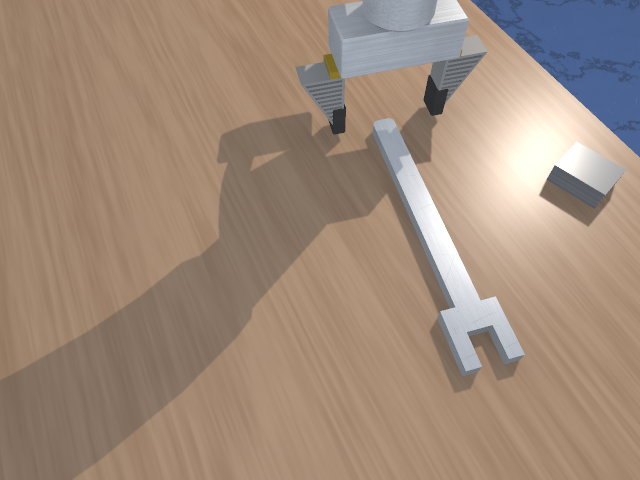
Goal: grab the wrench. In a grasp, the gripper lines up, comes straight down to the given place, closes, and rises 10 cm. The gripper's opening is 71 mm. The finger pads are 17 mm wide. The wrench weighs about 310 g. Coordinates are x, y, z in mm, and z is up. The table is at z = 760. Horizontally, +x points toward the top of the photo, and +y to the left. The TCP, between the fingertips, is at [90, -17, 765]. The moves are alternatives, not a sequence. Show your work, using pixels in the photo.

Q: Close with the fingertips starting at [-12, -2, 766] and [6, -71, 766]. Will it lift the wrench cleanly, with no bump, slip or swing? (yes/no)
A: Open fingertips: [373, 220] and [468, 198]
Their height above the table: 6 mm
Way in: clear.
The fingers overlap it by 4 mm from their tips.
Width at the pads: 16 mm
Once gripped, the pads press on it head-on.
Weight: about 310 g
Center of mass: [434, 238], 24 mm horizontally from the middle of where it's gripped
The pads can hold that.
Answer: yes

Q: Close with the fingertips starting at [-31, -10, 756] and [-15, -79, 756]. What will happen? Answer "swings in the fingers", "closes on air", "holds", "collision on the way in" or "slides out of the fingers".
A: Open fingertips: [385, 250] and [481, 230]
Their height above the table: -4 mm
Way in: a finger hits the table at [488, 214].
Answer: collision on the way in

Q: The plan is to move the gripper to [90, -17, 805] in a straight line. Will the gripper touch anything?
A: Path of the gripper's tip: [385, 115] to [389, 76]
Height above the table: 5 mm to 45 mm
Nothing is in the way.
Answer: No.

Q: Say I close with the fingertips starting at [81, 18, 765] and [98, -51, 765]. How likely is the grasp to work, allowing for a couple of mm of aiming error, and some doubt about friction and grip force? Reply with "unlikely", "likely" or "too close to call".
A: Open fingertips: [342, 124] and [426, 107]
Their height above the table: 5 mm
Way in: clear.
The fingers overlap it by 5 mm from their tips.
They meet a corner or a slope.
That's too steep for friction to hold.
Answer: unlikely

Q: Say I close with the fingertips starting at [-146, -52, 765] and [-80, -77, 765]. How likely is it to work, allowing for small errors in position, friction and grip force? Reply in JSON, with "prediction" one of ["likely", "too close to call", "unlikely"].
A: Open fingertips: [475, 419] and [499, 310]
Their height above the table: 5 mm
Way in: a finger hits the wrench at [495, 296].
Answer: {"prediction": "unlikely"}
